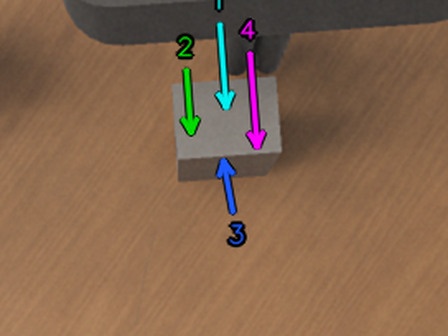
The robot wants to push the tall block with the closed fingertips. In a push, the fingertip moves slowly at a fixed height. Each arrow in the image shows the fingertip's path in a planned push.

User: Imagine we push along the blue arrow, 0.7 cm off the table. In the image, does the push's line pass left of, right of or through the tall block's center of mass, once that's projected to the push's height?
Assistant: Through it

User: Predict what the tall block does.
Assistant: It slides along with almost no turn.
